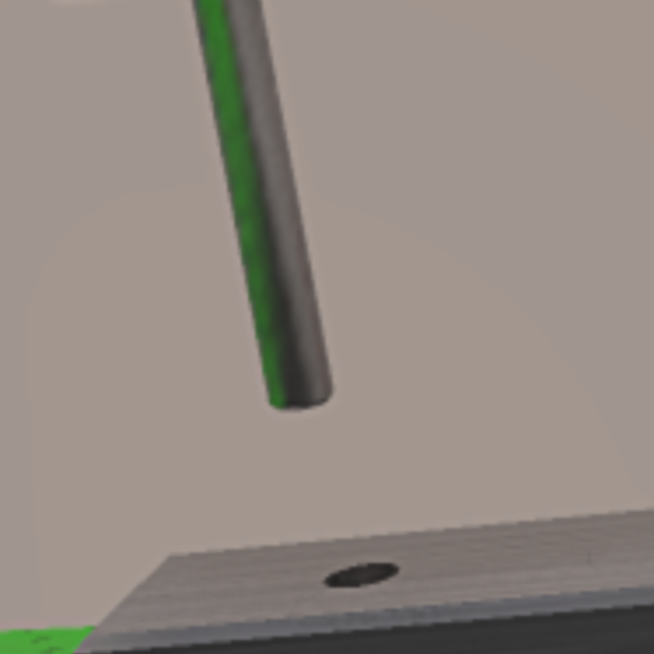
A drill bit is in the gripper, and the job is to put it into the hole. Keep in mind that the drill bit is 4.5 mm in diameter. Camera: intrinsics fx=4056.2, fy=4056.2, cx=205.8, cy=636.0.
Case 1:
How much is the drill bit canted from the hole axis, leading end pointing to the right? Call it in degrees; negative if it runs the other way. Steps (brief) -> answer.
Leading end at x=302, y=403
20 mm back along its center line: x=247, y=113
If it were straight, that would be at x=247, y=113
The difference has a component of 0.0 px to the left
At about 15.17 px/mm, that's 0.0 / 15.17 = 0.0 mm
Its rear end leans asin(0.0 / 20) = 0° that way
So: 0
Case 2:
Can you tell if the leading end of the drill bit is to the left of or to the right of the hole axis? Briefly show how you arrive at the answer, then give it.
Leading end at x=302, y=403, hole at x=361, y=575
Gap along the axis ≈ 13.0 mm
Pushed straight in, it lands at x=337, y=586
Its miss has a component of 25.8 px to the left
Scale that way ≈ 14.64 px/mm
Offset = 25.8 / 14.64 = 1.8 mm
So: left
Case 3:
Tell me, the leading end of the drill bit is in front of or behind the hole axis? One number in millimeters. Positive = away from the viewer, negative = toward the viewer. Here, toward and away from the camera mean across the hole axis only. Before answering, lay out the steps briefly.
Leading end at x=302, y=403, hole at x=361, y=575
Gap along the axis ≈ 13.0 mm
Pushed straight in, it lands at x=337, y=586
Its miss has a component of 5.8 px toward the viewer
Scale that way ≈ 3.98 px/mm
Offset = 5.8 / 3.98 = 1.5 mm
So: -1.5
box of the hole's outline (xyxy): [323, 563, 399, 588]
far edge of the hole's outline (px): x=359, y=565
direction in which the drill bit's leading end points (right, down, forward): [0.19, 0.94, 0.28]
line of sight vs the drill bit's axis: 77°
